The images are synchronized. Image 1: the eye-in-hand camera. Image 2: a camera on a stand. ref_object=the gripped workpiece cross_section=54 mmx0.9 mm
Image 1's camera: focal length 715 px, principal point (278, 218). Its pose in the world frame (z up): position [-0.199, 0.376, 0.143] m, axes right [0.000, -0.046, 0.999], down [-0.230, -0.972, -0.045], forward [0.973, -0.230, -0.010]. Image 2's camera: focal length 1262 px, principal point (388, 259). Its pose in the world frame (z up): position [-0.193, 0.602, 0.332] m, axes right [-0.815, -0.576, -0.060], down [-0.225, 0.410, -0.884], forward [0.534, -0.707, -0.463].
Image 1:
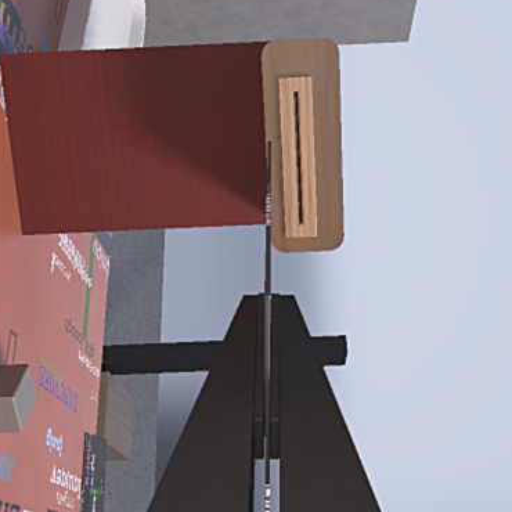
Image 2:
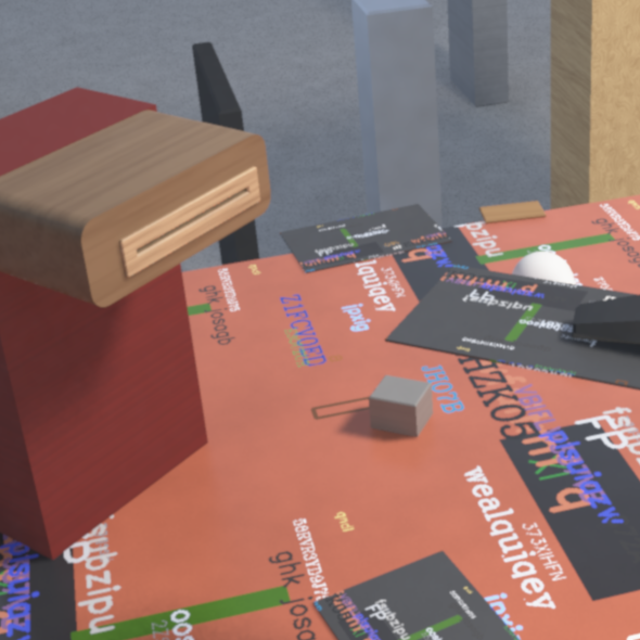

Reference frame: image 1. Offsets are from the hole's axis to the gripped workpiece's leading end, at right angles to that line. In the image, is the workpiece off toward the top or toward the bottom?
Bottom
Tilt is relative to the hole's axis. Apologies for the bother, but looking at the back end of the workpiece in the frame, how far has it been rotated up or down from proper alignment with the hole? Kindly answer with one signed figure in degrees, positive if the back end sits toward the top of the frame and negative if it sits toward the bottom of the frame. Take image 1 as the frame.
-11°
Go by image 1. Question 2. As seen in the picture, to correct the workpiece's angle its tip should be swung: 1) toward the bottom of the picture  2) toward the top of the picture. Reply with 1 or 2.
1
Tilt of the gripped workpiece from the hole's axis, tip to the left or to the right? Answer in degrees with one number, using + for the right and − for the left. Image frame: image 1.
0
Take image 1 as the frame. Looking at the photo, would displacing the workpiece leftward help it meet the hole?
No
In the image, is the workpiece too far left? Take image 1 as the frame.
Yes
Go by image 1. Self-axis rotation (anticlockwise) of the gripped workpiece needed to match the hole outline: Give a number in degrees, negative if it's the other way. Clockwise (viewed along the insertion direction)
+3
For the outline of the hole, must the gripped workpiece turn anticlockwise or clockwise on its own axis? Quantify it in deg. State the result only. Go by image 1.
3 degrees anticlockwise
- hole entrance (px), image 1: (298, 159)
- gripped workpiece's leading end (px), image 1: (269, 228)
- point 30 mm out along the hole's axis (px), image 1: (300, 171)
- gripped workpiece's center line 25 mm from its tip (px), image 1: (269, 268)
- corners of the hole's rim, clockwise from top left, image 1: (293, 93), (297, 93), (302, 221), (298, 222)
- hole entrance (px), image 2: (195, 219)
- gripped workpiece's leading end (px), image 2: (421, 301)
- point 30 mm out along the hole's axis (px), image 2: (263, 238)
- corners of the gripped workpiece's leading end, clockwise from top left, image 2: (452, 266), (452, 268), (386, 339), (386, 336)
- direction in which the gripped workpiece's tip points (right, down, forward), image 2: [-0.91, -0.15, 0.39]
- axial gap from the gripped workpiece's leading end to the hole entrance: 86.9 mm
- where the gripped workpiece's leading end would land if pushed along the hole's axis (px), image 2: (213, 240)
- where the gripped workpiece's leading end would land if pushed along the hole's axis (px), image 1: (272, 177)
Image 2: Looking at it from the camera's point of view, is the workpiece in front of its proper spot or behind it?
behind
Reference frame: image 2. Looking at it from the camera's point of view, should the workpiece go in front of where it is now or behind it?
front
